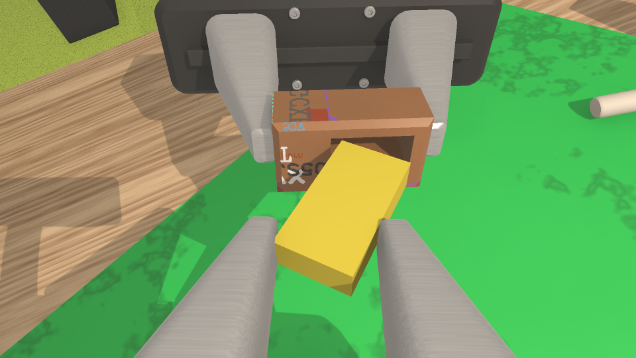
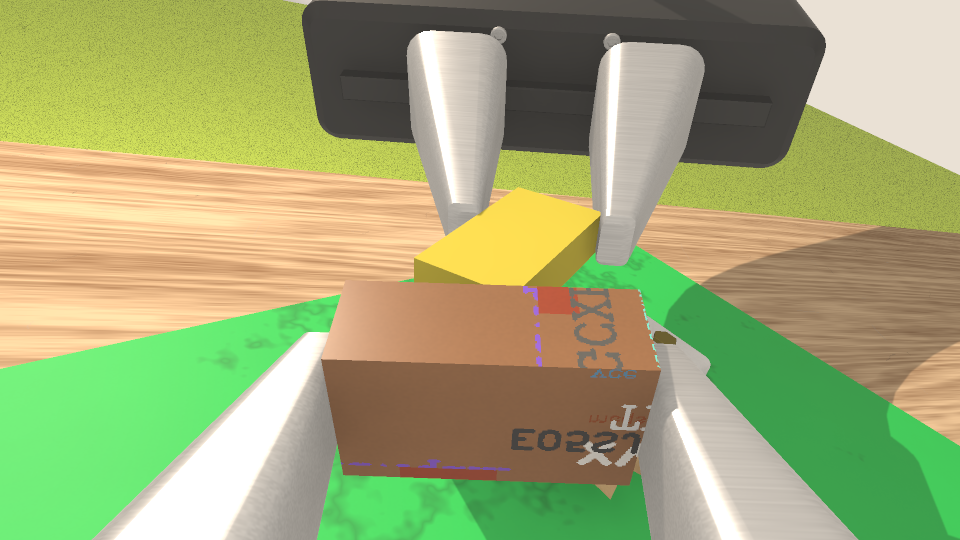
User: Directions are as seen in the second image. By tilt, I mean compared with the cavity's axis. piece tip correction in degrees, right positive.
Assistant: 31
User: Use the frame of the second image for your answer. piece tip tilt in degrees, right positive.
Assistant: -31
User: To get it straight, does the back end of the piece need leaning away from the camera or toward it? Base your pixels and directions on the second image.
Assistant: Toward the camera
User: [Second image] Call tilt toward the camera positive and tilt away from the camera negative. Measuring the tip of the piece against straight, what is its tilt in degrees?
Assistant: +5°
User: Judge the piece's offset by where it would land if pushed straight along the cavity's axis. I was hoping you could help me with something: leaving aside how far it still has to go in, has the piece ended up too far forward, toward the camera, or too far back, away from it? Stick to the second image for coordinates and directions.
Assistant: forward
